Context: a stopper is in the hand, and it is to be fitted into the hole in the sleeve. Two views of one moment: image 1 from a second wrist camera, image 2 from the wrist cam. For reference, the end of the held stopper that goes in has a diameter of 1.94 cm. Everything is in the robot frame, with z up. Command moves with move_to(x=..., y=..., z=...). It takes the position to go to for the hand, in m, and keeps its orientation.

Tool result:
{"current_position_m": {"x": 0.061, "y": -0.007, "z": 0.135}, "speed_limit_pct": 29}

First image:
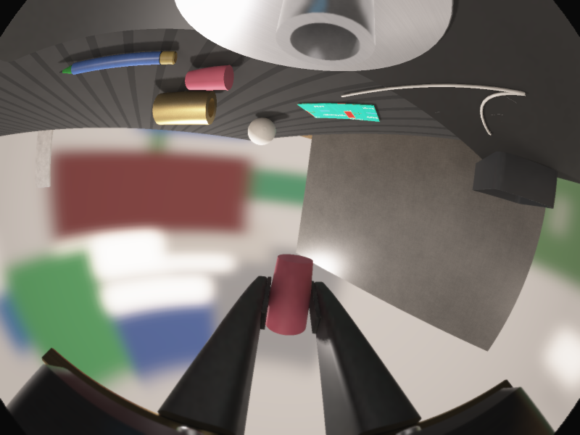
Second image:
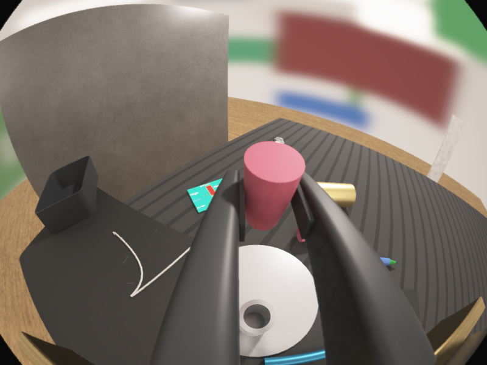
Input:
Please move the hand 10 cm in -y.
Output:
move_to(x=0.061, y=-0.107, z=0.135)
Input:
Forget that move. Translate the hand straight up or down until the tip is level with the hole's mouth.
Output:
move_to(x=0.061, y=-0.007, z=0.058)
